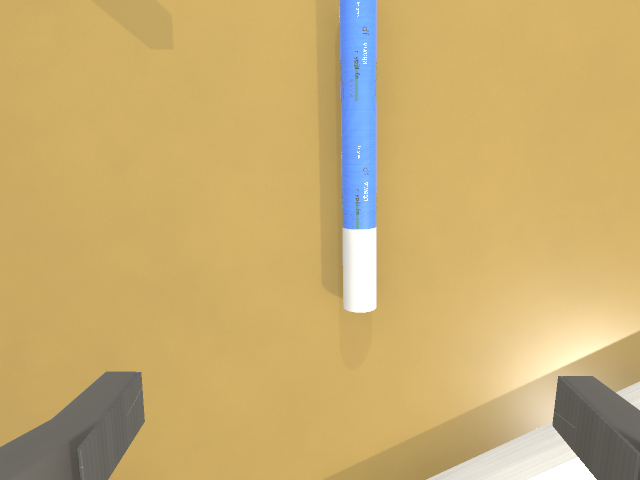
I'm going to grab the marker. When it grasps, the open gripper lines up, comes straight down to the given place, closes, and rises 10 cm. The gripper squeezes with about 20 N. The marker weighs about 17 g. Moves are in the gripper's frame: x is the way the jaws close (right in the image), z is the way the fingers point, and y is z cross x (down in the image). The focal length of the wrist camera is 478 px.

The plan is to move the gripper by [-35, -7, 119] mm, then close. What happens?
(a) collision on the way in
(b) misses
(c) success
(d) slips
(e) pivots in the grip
a
